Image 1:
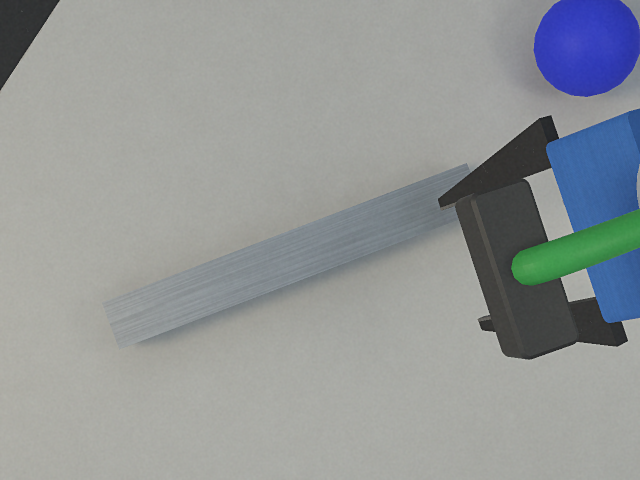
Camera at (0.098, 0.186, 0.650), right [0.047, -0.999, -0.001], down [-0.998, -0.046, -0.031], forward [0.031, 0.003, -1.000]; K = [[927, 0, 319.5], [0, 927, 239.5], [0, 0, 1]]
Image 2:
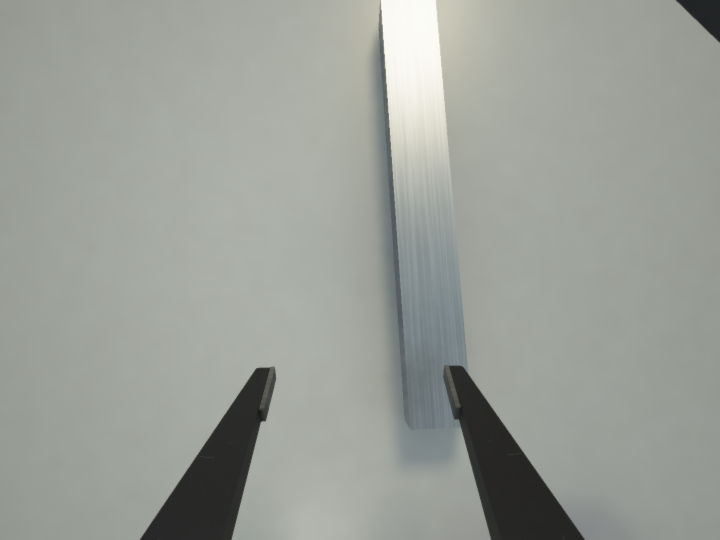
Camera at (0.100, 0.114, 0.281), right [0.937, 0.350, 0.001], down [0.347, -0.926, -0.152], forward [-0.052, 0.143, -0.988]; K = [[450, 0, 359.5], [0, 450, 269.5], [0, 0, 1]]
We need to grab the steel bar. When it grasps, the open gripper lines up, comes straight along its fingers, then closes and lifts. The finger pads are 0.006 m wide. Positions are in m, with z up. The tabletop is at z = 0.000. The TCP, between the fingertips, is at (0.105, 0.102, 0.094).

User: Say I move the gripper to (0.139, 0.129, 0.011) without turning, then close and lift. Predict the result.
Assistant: It swings in the fingers, since they grip too far from its center of mass.

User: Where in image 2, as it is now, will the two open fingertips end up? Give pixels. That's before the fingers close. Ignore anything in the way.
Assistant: (373, 339) and (487, 338)
